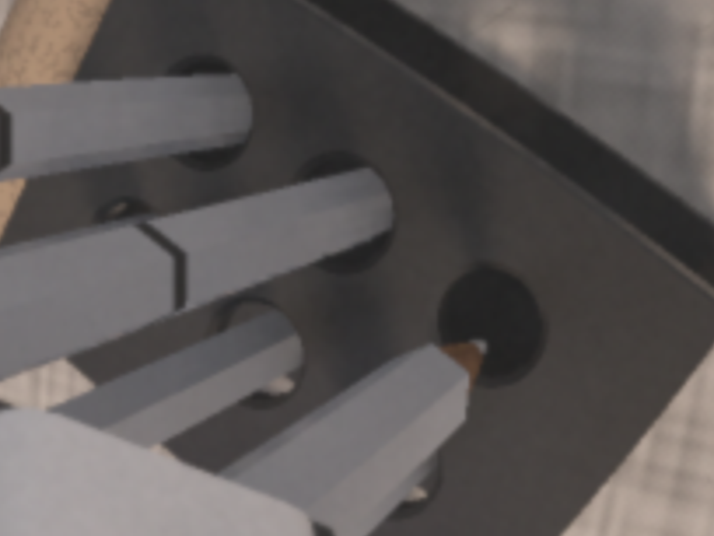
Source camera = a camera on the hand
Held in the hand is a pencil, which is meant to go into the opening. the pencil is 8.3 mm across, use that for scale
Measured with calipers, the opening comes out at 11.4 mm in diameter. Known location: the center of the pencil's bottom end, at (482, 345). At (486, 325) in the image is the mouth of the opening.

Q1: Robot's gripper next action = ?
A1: It's lined up and straight, so guide it straight in.
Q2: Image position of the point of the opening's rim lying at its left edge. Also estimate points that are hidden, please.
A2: (434, 317)
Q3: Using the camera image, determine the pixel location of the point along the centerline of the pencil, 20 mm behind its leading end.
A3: (414, 401)
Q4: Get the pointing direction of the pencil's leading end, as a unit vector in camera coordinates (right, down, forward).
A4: [0.60, -0.16, 0.78]
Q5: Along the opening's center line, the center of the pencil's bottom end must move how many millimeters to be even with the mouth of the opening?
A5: 4 mm
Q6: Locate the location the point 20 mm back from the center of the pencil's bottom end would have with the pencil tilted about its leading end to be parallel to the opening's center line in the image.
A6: (414, 401)
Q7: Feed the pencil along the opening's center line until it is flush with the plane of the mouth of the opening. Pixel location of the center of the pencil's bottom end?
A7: (494, 335)
